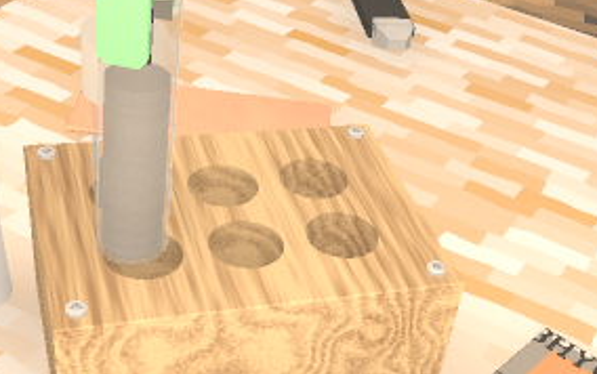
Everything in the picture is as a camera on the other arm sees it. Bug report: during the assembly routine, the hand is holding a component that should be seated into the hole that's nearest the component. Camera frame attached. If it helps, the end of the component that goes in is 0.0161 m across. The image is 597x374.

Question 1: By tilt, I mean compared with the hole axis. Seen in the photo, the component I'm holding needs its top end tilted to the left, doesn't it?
Yes
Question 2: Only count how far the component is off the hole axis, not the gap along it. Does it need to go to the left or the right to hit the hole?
right
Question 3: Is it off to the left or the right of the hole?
left
